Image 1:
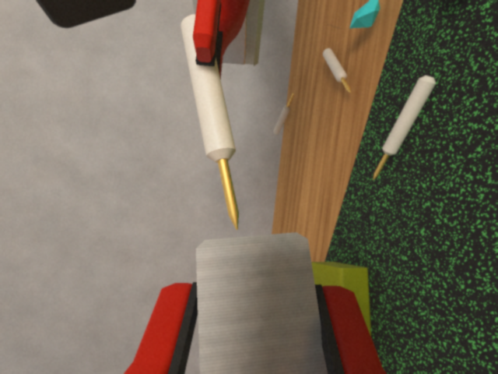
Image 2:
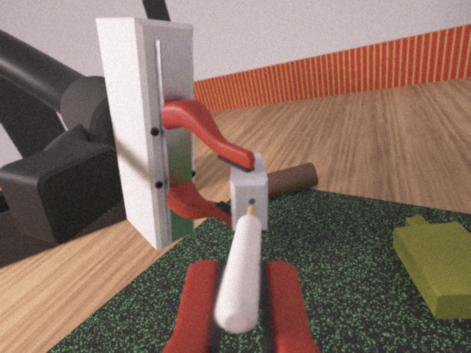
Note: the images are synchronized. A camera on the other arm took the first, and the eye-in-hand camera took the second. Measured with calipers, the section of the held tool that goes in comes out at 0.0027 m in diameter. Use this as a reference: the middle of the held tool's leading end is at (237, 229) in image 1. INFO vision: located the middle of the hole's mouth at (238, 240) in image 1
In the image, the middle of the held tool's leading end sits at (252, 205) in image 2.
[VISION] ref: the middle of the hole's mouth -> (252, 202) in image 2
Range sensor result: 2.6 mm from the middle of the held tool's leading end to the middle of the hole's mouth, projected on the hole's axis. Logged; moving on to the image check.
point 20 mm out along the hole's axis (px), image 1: (232, 166)
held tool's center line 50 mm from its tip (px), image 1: (201, 56)
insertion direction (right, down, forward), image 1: [0.09, 0.95, -0.29]
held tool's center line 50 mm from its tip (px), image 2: (241, 281)
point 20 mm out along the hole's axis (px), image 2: (255, 228)
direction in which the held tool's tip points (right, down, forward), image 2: [0.11, -0.24, 0.96]
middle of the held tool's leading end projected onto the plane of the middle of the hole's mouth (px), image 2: (251, 202)
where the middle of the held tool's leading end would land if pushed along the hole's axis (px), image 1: (237, 240)

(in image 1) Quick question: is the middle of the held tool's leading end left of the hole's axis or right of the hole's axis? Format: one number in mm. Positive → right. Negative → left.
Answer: 0

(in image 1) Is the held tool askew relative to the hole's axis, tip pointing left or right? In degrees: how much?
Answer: right, 7°

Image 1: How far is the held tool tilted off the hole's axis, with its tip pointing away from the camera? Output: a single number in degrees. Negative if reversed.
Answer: 6

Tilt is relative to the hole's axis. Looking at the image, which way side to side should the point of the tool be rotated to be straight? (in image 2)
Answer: Left

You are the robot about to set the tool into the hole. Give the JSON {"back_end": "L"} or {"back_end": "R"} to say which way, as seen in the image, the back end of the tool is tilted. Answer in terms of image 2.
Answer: {"back_end": "L"}
